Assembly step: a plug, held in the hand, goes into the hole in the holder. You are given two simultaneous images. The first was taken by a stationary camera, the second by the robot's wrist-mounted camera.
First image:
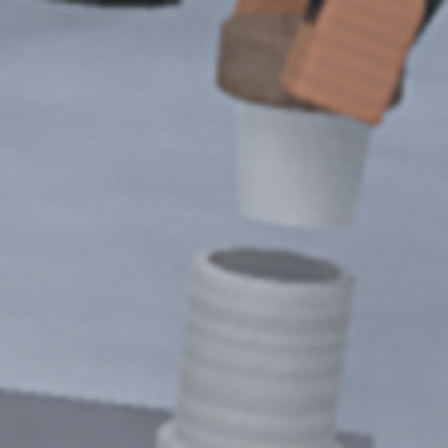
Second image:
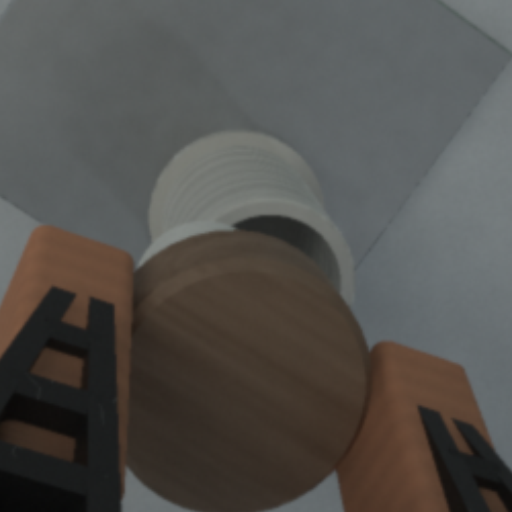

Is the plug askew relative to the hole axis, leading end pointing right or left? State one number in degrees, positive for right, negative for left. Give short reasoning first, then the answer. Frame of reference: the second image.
Leading end at (201, 287)
20 mm back along its center line: (229, 361)
If it were straight, that would be at (223, 363)
The difference has a component of 6.0 px right
At about 9.63 px/mm, that's 6.0 / 9.63 = 0.6 mm
Its tail end leans asin(0.6 / 20) = 2° that way, so its leading end points left
So: -2
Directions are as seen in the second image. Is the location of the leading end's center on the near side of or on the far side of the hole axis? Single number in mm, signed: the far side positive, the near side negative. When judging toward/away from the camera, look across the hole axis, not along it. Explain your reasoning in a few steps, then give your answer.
The second image: leading end at (201, 287), hole at (267, 286)
The first image: leading end at (296, 214), hole at (274, 265)
Let g be the gap along the axis, d the offset away from the second image's camera, and s the offset to the right in the second image
s ≈ -7.9 mm
In the second image it looks -3.1 mm out along the axis: 0.42 g + 0.91 d + 0.06 s = -3.1
In the first image it looks 7.5 mm out along the axis: 0.98 g + 0.18 d + 0.13 s = 7.5
Solving: g = 10.1 mm, d = -7.5 mm
So: -7.5
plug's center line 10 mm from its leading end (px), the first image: (303, 145)
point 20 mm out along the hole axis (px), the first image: (291, 130)
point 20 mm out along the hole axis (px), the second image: (298, 355)
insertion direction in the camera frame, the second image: [-0.08, -0.13, 0.99]
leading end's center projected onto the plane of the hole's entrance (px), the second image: (193, 257)
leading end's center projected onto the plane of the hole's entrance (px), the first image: (287, 283)
